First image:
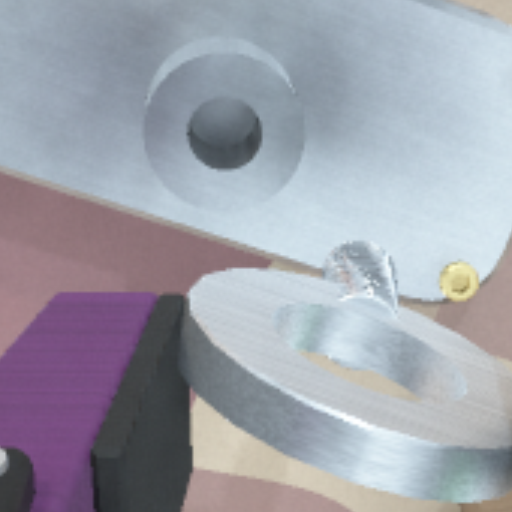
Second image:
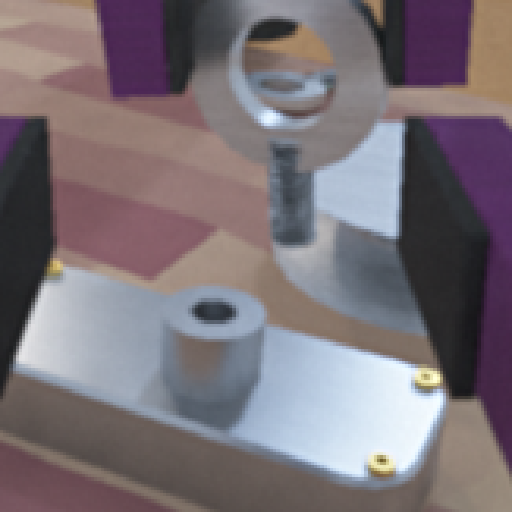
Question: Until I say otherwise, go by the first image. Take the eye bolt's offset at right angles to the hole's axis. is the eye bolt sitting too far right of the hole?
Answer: yes
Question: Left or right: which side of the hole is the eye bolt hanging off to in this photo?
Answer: right
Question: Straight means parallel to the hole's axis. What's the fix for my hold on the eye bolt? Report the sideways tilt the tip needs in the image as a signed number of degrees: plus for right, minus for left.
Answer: -7°
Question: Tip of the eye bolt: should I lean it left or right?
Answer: Left.
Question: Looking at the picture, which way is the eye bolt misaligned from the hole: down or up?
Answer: Down
